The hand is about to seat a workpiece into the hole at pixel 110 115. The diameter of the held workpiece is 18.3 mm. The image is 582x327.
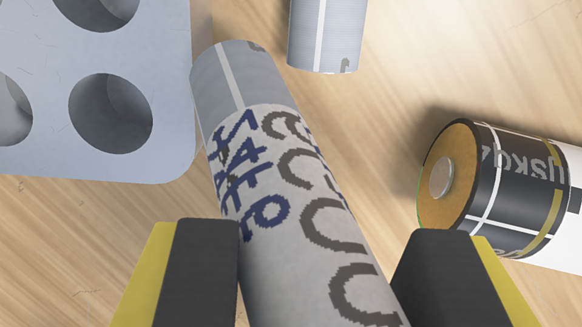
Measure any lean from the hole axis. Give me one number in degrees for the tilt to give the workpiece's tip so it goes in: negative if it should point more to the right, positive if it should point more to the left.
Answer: -19.7°
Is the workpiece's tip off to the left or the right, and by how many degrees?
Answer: The left, 19.7°
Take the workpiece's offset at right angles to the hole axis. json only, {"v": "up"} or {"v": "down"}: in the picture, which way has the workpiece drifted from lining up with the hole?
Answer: {"v": "up"}
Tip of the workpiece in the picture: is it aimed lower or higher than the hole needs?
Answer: higher
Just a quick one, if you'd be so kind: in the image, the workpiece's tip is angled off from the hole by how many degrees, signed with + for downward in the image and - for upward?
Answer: -22.0°
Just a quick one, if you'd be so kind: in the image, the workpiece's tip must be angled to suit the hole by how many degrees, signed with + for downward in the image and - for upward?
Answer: +22.0°
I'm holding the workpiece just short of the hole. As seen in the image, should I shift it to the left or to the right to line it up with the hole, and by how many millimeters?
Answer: To the left, 31 mm
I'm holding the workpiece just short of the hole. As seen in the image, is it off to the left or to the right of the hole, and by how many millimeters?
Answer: To the right, 31 mm
